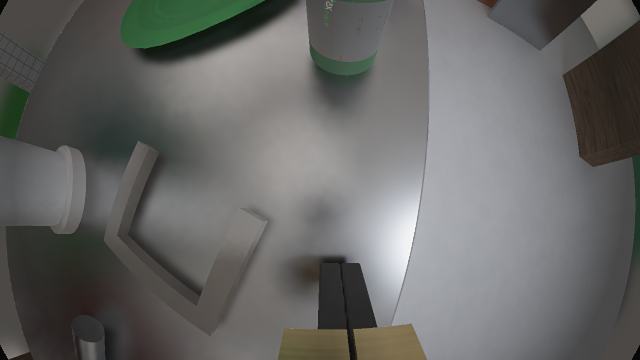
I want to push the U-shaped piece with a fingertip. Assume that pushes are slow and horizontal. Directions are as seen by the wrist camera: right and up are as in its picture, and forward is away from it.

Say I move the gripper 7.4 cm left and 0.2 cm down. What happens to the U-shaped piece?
It slides along with almost no turn.

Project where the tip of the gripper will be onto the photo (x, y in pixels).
(210, 267)
